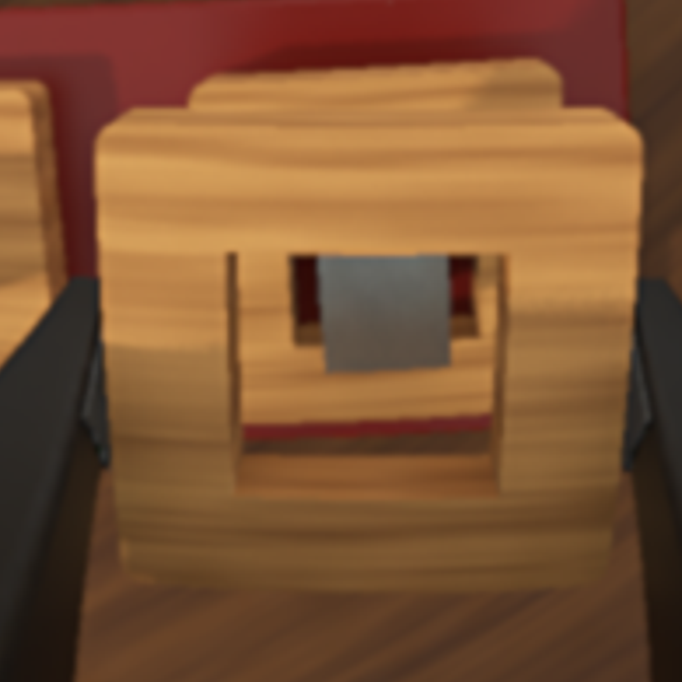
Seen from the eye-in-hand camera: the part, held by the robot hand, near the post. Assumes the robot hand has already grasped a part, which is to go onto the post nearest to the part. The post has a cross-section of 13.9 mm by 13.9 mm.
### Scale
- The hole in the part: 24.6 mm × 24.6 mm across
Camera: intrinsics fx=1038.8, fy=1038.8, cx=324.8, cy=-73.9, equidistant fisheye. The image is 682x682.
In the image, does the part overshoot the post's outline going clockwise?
Yes.
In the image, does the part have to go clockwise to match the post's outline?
No.
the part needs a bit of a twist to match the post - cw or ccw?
ccw
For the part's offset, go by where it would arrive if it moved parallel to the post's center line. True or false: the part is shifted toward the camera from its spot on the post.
True
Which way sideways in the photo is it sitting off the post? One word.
left
